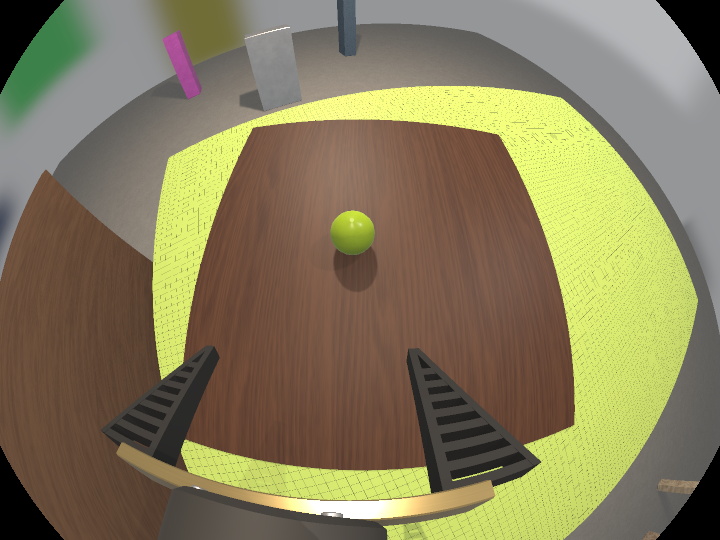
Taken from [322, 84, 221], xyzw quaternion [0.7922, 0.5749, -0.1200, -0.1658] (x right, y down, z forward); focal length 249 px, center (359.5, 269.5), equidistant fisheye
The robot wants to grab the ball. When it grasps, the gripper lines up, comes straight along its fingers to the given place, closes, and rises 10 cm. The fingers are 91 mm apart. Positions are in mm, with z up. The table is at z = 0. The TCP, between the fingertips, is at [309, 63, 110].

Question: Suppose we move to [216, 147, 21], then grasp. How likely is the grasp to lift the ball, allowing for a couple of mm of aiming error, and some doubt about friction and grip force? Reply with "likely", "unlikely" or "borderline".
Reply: unlikely
